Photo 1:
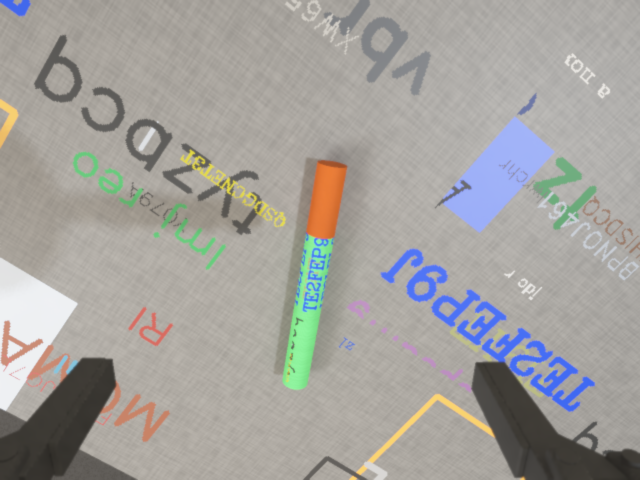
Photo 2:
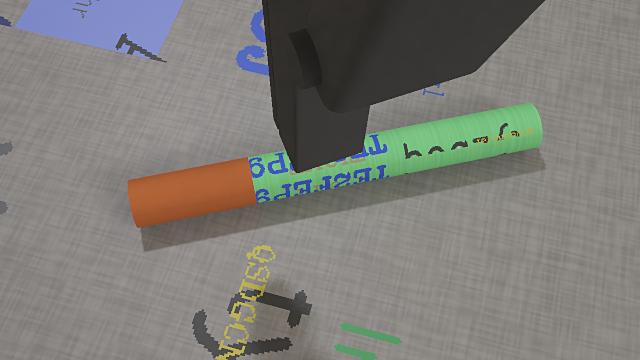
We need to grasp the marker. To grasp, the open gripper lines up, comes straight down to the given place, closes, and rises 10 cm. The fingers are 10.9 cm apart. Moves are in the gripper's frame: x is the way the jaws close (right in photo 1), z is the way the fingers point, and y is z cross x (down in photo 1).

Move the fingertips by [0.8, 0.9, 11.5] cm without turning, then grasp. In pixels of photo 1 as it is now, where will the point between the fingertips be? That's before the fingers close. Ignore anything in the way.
[317, 256]

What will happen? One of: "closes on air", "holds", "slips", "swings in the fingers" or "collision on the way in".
closes on air

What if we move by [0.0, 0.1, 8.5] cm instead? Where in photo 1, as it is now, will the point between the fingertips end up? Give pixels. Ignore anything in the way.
[300, 265]

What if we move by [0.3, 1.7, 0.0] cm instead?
[304, 417]

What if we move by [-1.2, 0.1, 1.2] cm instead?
[260, 352]

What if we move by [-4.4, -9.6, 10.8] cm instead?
[204, 42]
